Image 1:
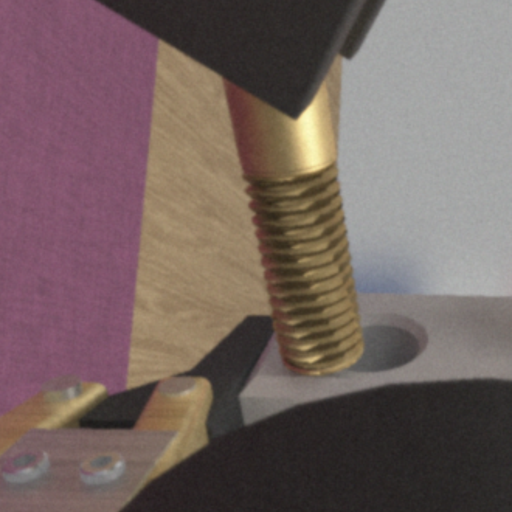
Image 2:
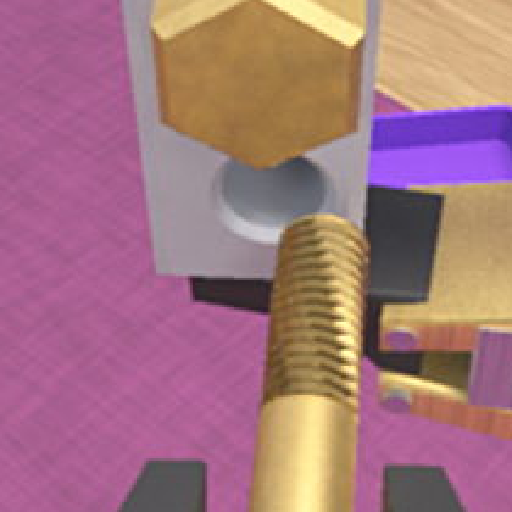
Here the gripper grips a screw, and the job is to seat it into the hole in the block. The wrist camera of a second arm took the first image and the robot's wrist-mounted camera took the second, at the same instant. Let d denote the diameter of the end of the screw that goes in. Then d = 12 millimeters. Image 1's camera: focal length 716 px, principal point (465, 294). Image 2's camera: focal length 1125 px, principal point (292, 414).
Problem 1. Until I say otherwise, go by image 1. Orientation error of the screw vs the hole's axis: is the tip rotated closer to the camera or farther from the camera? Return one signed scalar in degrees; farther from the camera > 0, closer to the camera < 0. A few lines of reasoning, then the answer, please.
Tip at (323, 354)
30 mm back along its center line: (286, 146)
If it were straight, that would be at (296, 148)
The difference has a component of 3.4 px farther from the camera
At about 2.51 px/mm, that's 3.4 / 2.51 = 1.4 mm
Its tail end leans asin(1.4 / 30) = 3° that way, so its tip points closer to the camera
Answer: -3
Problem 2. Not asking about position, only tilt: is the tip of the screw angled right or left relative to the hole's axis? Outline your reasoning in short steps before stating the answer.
Tip at (323, 354)
30 mm back along its center line: (286, 146)
If it were straight, that would be at (296, 148)
The difference has a component of 10.3 px left
At about 8.42 px/mm, that's 10.3 / 8.42 = 1.2 mm
Its tail end leans asin(1.2 / 30) = 2° that way, so its tip points right
Answer: Right
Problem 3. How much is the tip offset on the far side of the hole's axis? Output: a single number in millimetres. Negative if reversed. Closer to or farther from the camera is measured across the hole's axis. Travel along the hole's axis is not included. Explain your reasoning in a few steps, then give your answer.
Image 1: tip at (323, 354), hole at (374, 340)
Image 2: tip at (323, 243), hole at (273, 197)
Let g be the gap along the axis, d the offset away from image 1's camera, and s the offset to the right in image 1
s ≈ -7.5 mm
In image 1 it looks -1.2 mm out along the axis: 0.84 g + 0.54 d + 0.02 s = -1.2
In image 2 it looks 7.0 mm across the axis (right is positive): -0.95 d - 0.33 s = 7.0
Solving: g = 1.8 mm, d = -4.8 mm
Answer: -4.8
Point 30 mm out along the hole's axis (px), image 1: (357, 146)
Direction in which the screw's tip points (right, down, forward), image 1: [0.06, 0.89, 0.46]
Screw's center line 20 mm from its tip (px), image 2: (312, 367)
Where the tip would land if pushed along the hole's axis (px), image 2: (323, 233)
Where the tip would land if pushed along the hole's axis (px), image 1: (324, 365)
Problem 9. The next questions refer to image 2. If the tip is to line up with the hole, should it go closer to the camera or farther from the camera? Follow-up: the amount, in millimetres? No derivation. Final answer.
5.8 mm closer
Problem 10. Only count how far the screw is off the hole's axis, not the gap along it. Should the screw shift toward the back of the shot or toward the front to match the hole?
Toward the front
